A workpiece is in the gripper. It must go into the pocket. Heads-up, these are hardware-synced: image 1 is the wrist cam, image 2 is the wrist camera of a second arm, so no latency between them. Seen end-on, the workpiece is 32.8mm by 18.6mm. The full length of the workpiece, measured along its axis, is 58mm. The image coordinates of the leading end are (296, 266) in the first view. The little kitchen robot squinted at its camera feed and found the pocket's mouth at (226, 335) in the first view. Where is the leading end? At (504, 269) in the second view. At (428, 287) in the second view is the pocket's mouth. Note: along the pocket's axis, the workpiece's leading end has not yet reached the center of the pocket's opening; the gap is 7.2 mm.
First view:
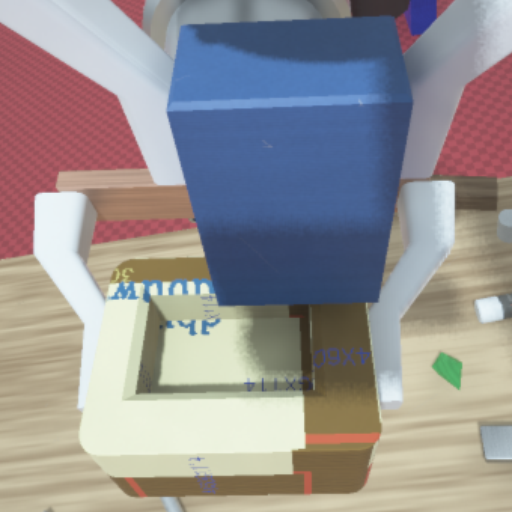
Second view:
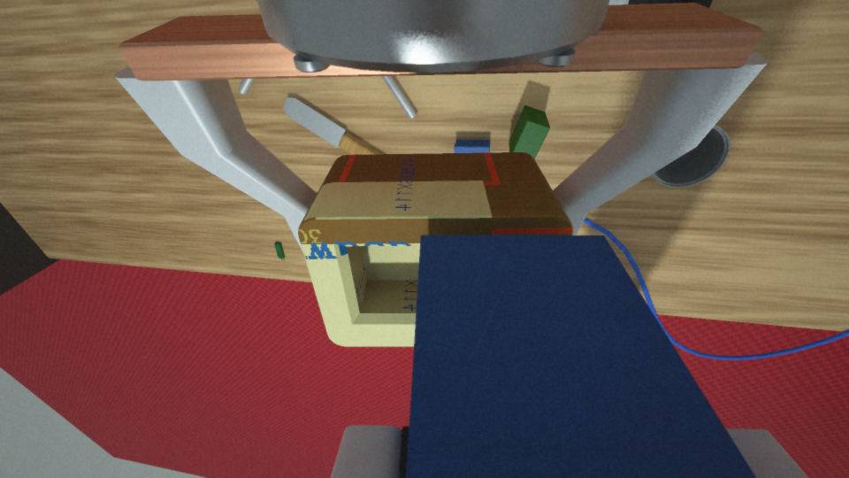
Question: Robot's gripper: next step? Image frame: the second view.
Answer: Shift the workpiece 17 mm left and 10 mm to the far side. Then slide it straight in.
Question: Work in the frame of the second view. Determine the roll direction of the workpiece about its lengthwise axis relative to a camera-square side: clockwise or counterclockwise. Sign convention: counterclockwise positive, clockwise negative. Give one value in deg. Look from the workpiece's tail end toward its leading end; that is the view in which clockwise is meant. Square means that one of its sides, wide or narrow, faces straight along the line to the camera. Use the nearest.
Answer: -16
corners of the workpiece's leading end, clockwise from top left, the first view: (227, 235), (364, 231), (373, 300), (223, 304)
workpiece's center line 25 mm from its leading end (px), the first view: (293, 197)
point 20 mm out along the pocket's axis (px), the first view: (215, 288)
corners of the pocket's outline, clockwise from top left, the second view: (344, 251), (511, 250), (500, 319), (358, 319)
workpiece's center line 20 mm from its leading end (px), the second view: (524, 359)
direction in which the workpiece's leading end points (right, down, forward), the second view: [0.03, -0.61, 0.79]
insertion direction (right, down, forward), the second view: [0.02, -0.59, 0.80]
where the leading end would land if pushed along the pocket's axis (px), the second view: (498, 247)
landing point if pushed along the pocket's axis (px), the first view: (297, 283)
